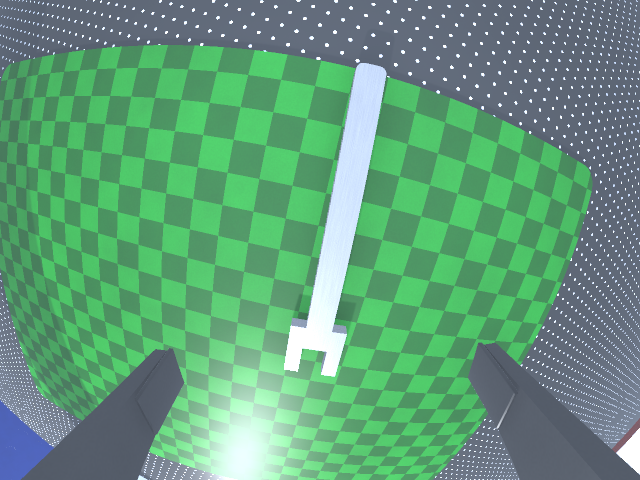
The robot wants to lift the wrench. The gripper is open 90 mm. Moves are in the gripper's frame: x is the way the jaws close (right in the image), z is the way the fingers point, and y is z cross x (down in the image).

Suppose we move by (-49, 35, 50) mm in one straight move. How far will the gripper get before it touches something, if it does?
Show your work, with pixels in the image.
Path of the gripper's tip: (325, 373) to (228, 356)
Height above the table: 75 mm to 26 mm
Nothing is in the way.
Answer: All the way

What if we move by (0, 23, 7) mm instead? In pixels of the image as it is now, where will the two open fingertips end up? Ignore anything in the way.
(203, 400) and (449, 395)

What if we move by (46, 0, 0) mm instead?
(330, 373) and (572, 337)

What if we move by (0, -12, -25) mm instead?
(127, 391) and (524, 384)

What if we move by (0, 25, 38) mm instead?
(225, 354) and (425, 351)

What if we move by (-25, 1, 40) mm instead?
(167, 305) and (375, 307)

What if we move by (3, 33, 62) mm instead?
(244, 339) and (414, 336)

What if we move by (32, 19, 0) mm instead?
(287, 415) and (531, 385)
